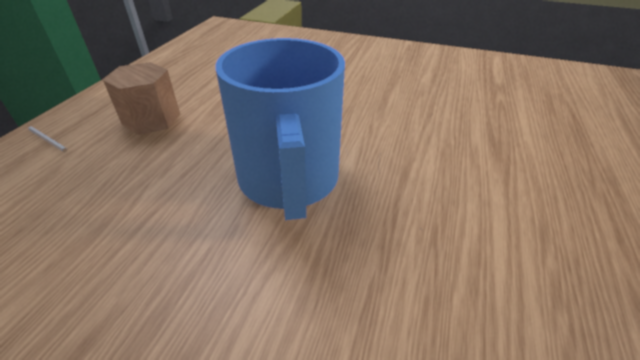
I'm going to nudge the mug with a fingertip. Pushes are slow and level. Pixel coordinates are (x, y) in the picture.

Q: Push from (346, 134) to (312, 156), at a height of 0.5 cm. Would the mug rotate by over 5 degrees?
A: No.
